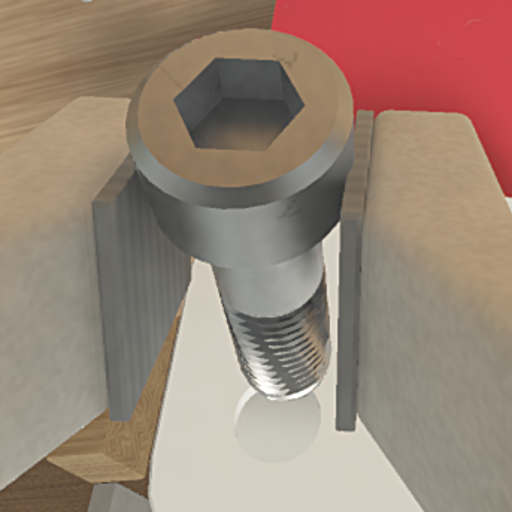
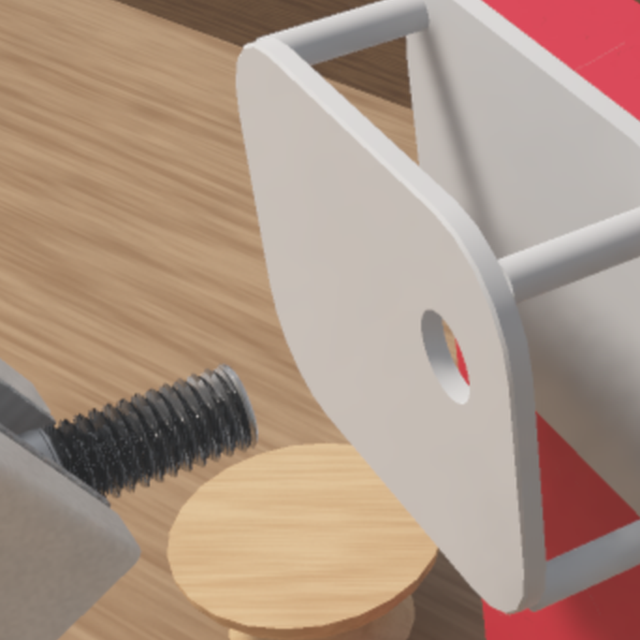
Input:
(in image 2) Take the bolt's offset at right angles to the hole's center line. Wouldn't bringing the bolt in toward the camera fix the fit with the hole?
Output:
Yes
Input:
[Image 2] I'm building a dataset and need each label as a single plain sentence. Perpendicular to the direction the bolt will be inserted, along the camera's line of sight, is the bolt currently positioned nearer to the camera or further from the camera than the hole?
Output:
It is positioned further from the camera.
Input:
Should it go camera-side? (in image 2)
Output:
Yes.
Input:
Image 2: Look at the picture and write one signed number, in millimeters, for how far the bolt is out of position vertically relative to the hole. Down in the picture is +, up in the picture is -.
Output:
-3 mm
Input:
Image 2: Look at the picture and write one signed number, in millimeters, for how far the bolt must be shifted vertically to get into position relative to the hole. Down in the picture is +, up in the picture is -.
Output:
+3 mm
